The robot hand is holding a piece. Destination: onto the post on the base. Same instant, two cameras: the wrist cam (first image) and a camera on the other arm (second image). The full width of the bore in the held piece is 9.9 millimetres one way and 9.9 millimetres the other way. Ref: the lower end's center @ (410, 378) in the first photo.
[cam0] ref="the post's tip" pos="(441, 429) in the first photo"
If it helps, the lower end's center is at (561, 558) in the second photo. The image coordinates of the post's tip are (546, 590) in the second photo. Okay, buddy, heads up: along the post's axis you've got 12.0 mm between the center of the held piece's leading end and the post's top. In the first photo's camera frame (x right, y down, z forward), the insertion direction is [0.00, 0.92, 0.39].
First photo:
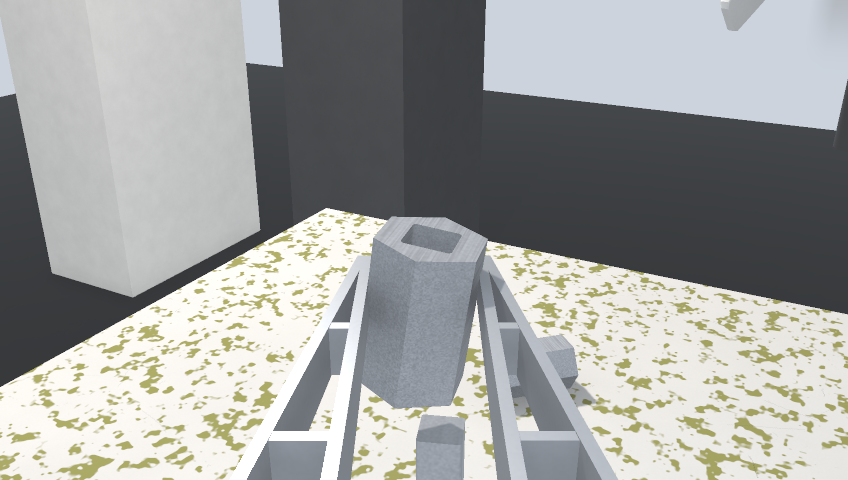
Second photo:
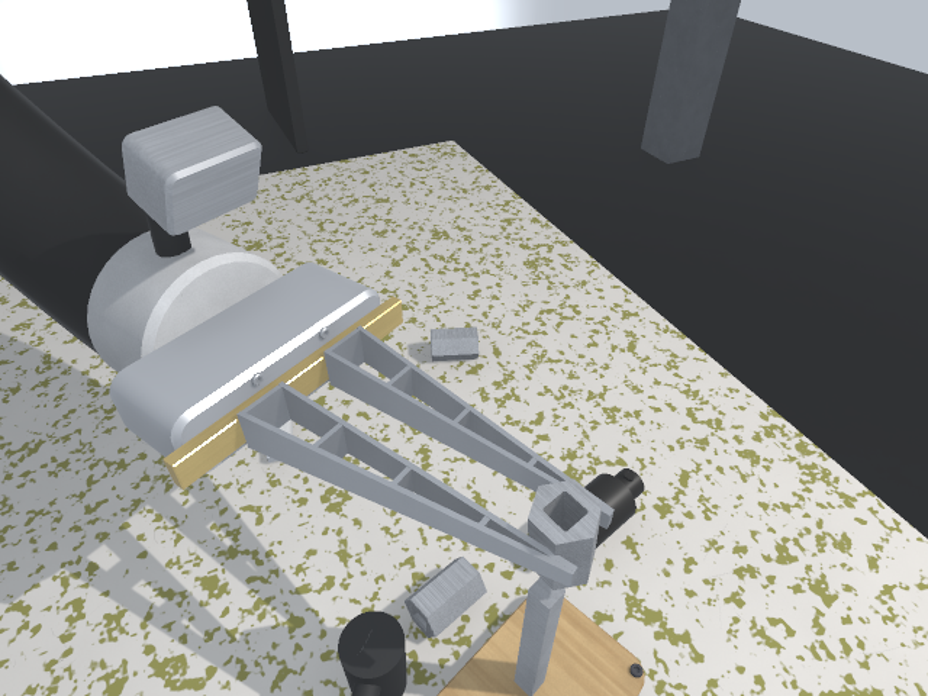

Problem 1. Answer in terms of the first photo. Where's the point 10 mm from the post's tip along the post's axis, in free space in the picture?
(441, 389)
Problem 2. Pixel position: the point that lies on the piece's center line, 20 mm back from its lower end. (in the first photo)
(423, 293)
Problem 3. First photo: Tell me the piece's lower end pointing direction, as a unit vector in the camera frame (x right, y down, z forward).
[-0.13, 0.90, 0.41]
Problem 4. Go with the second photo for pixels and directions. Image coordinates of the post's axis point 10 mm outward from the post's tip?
(549, 575)
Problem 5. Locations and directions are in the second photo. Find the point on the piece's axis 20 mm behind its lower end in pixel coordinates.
(563, 530)
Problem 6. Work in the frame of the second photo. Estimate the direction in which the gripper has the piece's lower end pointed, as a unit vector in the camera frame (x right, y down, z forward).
[0.08, 0.69, 0.72]
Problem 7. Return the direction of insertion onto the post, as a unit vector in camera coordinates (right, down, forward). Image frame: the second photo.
[-0.01, 0.76, 0.65]
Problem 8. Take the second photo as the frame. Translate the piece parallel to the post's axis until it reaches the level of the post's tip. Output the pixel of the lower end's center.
(558, 577)
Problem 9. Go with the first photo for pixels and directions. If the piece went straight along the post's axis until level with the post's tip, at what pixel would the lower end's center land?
(410, 427)
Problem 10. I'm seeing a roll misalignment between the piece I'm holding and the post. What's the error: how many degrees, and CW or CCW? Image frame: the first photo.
7° CW
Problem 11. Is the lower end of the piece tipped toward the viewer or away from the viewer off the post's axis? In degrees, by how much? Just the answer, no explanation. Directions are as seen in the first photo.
Away, 1 deg
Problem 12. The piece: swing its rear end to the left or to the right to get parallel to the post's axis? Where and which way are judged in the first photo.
Left
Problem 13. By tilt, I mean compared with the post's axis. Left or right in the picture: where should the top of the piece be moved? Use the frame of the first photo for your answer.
Left
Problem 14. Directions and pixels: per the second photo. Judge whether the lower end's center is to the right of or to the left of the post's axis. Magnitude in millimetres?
Right, 3 mm
